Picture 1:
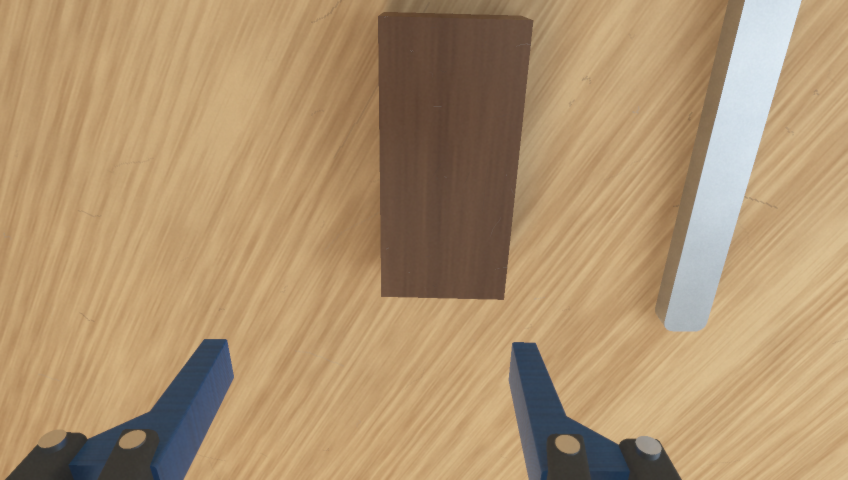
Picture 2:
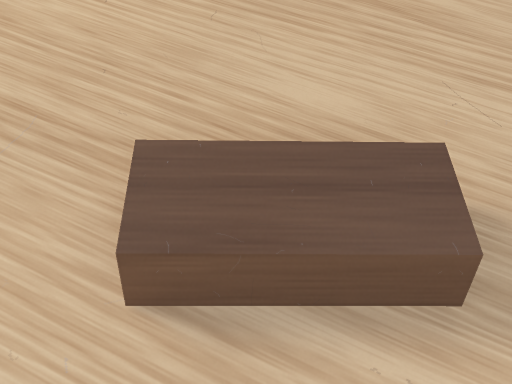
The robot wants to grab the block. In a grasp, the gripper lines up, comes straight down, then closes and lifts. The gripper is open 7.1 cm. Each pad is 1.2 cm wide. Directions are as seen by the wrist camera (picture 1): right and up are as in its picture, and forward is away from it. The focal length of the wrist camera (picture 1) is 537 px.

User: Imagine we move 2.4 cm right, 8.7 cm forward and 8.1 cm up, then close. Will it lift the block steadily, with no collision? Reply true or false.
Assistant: true

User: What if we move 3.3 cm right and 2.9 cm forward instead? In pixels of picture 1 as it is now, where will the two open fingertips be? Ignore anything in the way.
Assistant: (372, 338) and (603, 340)

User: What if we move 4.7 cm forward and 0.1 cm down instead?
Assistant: (280, 331) and (488, 334)

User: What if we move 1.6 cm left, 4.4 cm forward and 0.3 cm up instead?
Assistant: (231, 321) and (442, 323)

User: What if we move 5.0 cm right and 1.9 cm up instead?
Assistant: (429, 282) and (709, 285)

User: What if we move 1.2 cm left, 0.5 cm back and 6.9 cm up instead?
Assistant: (175, 79) and (466, 82)

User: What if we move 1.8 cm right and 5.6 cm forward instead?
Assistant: (338, 324) and (536, 326)

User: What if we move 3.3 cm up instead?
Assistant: (230, 228) and (510, 231)

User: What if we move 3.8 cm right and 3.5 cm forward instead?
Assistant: (390, 334) and (612, 337)
